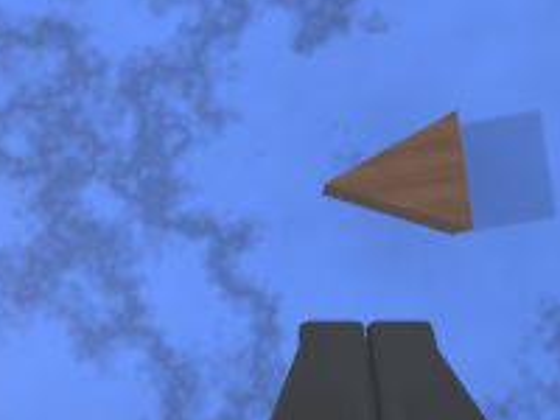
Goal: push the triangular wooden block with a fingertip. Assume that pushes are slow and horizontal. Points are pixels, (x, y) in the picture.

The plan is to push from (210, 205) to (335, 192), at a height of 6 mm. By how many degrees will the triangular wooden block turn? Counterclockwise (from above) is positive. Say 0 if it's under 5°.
0
